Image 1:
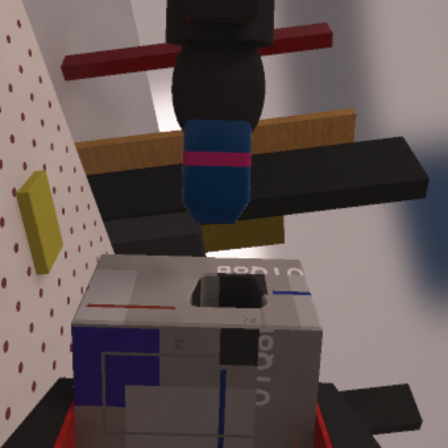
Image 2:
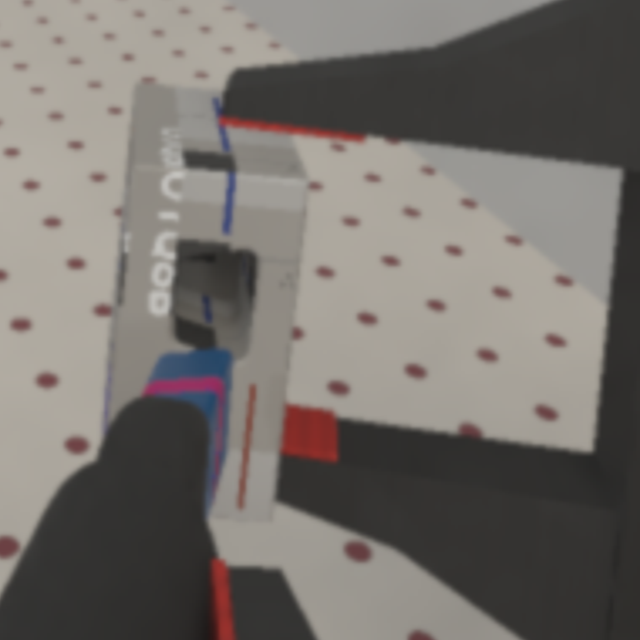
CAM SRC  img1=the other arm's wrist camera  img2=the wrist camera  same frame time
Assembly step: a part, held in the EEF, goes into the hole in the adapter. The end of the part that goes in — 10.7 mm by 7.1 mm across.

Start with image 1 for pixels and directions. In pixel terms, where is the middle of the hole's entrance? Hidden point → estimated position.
[226, 289]
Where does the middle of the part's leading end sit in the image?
[214, 220]
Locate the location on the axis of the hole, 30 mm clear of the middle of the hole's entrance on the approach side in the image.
[233, 112]
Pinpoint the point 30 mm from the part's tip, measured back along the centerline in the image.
[219, 38]
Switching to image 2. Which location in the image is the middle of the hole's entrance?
[214, 304]
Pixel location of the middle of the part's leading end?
[199, 381]
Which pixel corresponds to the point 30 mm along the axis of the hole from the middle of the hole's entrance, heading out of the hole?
[237, 476]
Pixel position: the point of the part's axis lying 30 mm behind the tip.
[122, 588]
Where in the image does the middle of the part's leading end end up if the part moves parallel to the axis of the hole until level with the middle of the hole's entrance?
[194, 325]
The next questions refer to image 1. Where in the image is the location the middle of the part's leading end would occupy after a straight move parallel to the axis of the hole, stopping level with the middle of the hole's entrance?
[212, 282]
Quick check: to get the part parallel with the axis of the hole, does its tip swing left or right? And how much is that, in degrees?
0°
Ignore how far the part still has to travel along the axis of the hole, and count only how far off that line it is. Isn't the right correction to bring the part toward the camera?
Yes
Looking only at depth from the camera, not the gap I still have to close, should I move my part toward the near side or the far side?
Toward the near side.
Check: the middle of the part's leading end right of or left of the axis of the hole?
left
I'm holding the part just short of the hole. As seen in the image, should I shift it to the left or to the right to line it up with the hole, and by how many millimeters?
To the right, 2 mm
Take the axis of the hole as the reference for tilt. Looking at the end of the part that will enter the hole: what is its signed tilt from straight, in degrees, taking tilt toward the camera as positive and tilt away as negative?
13°
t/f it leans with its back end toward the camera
false
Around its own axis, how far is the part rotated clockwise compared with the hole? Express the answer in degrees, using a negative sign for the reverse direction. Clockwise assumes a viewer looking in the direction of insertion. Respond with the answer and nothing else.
-2
